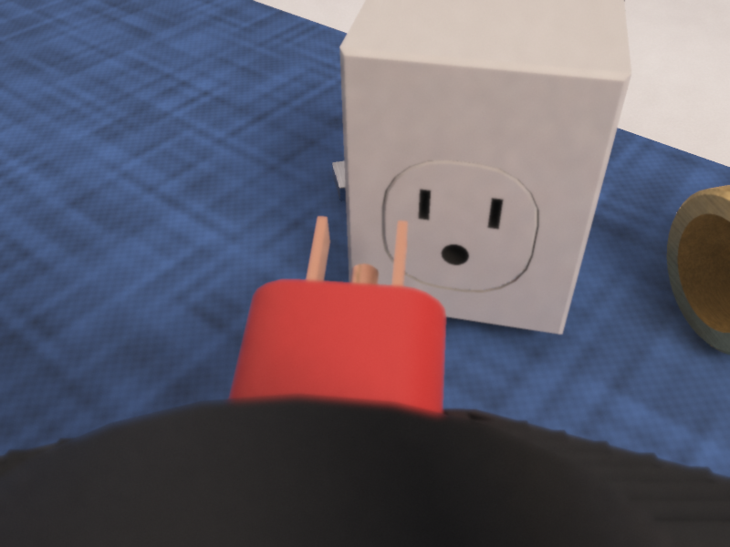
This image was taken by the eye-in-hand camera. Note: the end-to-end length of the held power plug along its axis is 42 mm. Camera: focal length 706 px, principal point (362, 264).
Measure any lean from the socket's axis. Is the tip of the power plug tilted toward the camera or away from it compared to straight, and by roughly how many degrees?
Toward the camera, 9°
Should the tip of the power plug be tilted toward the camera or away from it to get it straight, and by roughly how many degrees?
Away from the camera, 9°
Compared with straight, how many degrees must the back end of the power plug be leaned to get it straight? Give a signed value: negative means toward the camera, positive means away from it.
-9°
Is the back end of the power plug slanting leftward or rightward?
It slants rightward.
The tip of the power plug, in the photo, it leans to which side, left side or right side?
left
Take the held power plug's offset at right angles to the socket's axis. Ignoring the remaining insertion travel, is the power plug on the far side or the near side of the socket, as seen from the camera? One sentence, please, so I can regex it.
It is on the near side.
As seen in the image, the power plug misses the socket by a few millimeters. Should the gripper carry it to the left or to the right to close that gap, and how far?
To the right, 14.9 mm
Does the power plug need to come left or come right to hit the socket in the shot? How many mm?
Right, 14.9 mm
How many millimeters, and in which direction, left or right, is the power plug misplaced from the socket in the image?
14.9 mm, left
